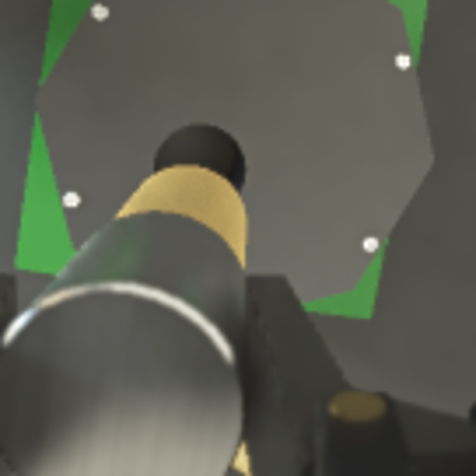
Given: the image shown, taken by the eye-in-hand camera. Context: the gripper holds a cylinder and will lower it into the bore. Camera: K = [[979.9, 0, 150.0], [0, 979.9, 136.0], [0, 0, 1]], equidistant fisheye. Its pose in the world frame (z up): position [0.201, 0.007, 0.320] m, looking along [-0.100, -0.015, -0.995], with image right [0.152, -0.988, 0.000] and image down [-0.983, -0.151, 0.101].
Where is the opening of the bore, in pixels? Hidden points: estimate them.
(199,170)
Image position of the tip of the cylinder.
(186,225)
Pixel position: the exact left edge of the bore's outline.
(153,170)
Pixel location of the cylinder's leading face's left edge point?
(127,223)
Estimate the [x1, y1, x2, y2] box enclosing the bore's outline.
[153, 123, 246, 216]
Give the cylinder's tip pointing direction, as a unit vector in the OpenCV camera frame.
[0.11, -0.09, 0.99]
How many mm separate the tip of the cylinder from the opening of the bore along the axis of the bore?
Unclear when looking along the axis: probably 63 to 94 mm. A look from the side would settle it.
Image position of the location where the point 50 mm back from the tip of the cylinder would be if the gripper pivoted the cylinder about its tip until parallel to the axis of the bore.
(197,282)
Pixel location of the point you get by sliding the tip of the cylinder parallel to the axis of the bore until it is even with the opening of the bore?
(176,170)
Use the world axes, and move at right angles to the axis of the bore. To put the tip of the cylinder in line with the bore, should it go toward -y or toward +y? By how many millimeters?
-y, 7 mm
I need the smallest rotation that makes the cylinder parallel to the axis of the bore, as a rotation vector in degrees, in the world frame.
[6, 0, 0]
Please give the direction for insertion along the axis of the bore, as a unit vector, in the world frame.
[0.00, 0.00, -1.00]
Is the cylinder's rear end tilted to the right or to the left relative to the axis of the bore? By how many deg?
left, 6.1 degrees
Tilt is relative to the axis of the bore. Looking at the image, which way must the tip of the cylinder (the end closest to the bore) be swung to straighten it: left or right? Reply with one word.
left
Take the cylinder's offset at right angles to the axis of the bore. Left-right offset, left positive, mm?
7 mm
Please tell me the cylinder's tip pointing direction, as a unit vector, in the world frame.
[0.01, -0.11, -0.99]
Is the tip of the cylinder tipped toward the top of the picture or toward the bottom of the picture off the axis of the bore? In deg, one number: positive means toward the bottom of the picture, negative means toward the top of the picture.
0.5
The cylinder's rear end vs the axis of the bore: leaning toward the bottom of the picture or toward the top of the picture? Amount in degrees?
up, 0.5 degrees
